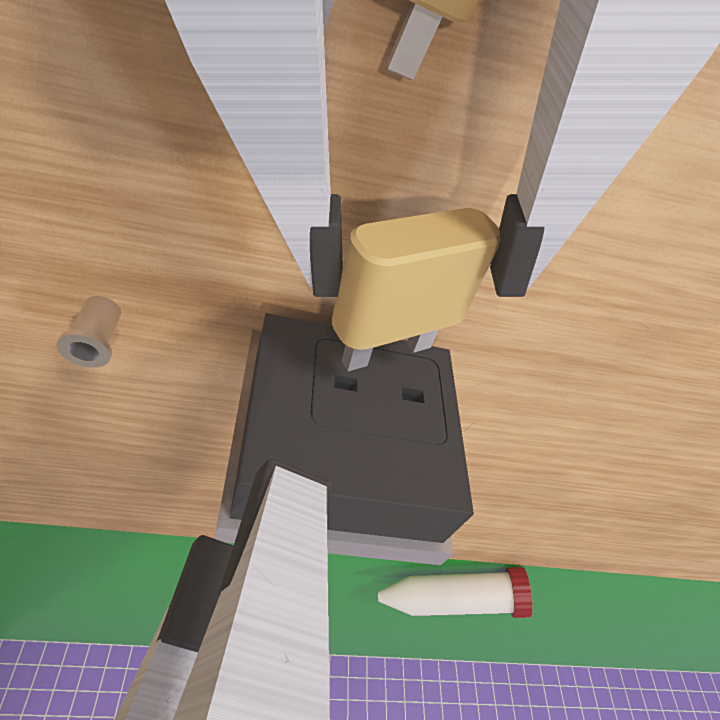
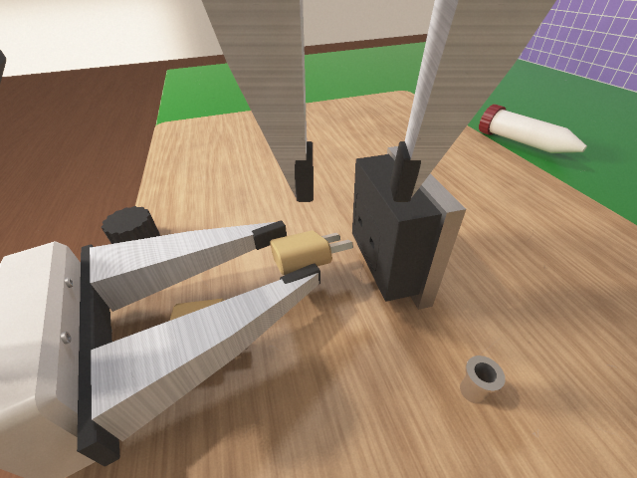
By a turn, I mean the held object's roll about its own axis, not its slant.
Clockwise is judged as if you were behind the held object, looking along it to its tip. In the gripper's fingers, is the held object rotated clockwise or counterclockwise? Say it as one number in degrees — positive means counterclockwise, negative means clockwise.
27.2

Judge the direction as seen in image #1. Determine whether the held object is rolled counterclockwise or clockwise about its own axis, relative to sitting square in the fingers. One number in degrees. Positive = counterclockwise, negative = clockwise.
27.2
